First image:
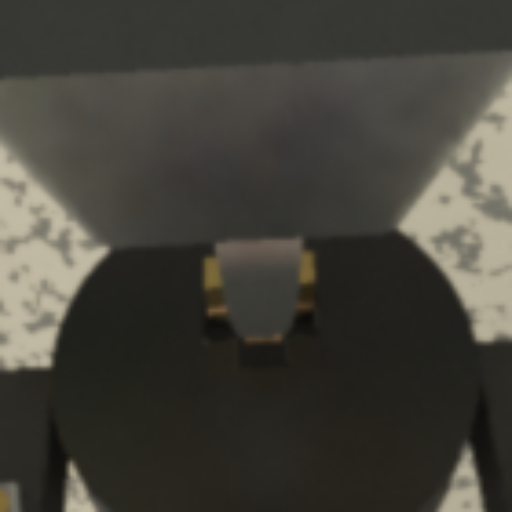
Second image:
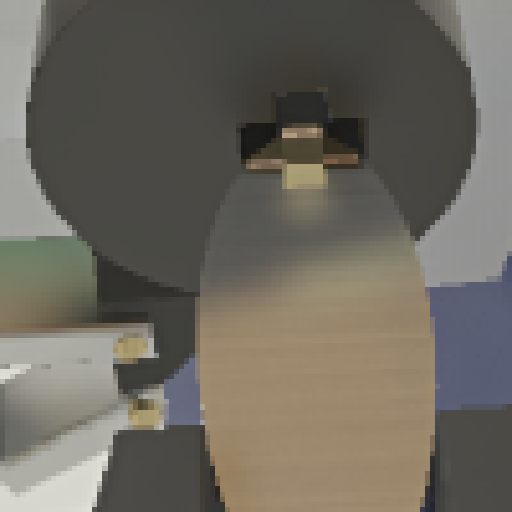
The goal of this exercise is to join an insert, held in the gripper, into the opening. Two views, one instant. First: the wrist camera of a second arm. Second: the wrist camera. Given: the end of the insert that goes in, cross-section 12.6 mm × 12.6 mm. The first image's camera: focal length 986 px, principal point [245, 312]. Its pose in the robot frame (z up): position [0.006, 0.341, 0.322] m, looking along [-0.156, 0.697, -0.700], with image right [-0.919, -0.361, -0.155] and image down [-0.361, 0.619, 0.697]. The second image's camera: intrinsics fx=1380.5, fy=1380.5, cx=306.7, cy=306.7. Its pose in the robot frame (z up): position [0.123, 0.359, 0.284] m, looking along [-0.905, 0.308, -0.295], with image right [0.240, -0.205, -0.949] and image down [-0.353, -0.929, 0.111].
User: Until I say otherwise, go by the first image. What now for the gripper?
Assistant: It's lined up and straight, so guide it straight in.
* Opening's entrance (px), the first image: [260, 316]
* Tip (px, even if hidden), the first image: [261, 316]
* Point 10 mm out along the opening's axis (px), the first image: [257, 272]
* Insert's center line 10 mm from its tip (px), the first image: [259, 271]
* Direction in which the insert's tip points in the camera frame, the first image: [0.04, 0.52, 0.85]
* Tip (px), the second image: [302, 144]
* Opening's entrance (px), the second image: [302, 142]
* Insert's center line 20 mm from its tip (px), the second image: [310, 267]
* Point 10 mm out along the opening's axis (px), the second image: [305, 201]
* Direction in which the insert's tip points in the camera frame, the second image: [-0.05, -0.74, 0.67]
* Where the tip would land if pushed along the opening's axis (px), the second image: [302, 143]
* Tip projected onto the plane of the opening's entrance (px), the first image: [261, 316]
